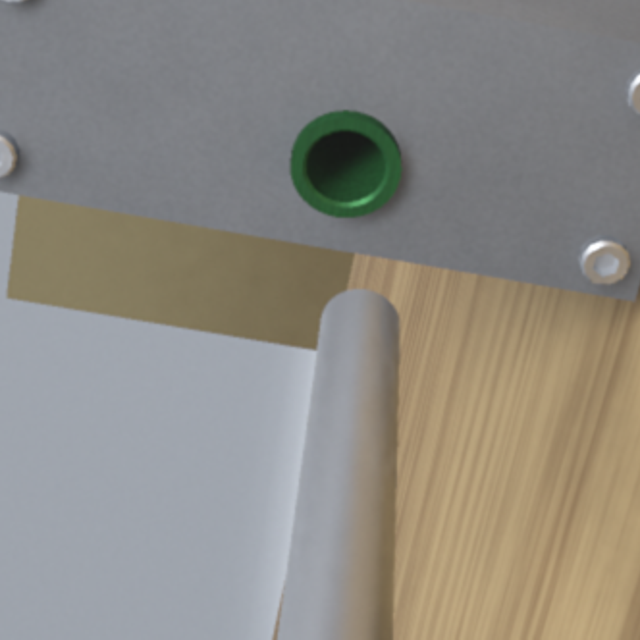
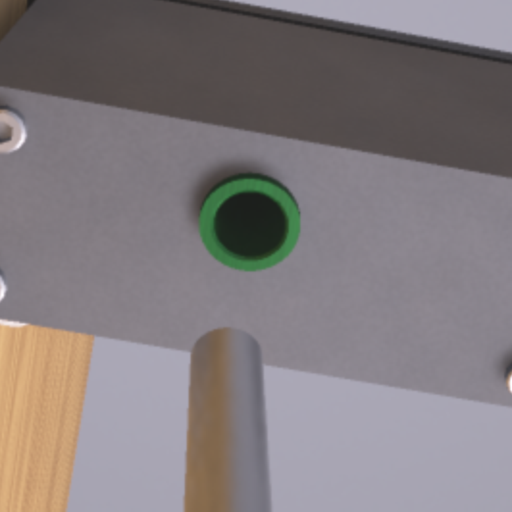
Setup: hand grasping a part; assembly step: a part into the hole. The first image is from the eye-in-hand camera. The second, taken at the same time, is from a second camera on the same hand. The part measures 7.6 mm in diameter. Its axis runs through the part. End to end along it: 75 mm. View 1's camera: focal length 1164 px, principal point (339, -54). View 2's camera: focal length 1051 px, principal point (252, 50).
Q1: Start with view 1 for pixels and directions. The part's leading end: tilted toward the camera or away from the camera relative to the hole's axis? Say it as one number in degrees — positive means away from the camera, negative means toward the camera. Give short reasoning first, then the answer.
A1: If it were straight, the part would be seen about 35° from end-on
It's seen about 33° from end-on
Its rear end leans 35 - 33 = 2° toward the camera, so its leading end points away from the camera
So: +2

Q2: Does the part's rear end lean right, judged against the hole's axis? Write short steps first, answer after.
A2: Leading end at (360, 320)
30 mm back along its center line: (341, 562)
If it were straight, that would be at (361, 574)
The difference has a component of 19.8 px left
At about 14.11 px/mm, that's 19.8 / 14.11 = 1.4 mm
Its rear end leans asin(1.4 / 30) = 3° that way, so its leading end points right
So: no
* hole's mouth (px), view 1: (345, 168)
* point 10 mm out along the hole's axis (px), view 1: (344, 211)
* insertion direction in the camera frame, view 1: [0.02, -0.29, 0.96]
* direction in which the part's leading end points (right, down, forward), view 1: [0.06, -0.26, 0.96]
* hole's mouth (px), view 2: (249, 225)
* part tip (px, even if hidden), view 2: (226, 354)
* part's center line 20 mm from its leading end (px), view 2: (228, 492)
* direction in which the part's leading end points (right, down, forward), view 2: [-0.03, -0.32, 0.95]
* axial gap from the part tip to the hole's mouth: 30.0 mm
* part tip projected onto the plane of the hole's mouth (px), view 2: (235, 224)
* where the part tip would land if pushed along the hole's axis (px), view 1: (360, 169)

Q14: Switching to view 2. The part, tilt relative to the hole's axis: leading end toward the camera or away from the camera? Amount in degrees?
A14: toward, 2°

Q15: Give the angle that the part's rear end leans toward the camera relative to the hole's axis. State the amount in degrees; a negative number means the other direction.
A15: -2
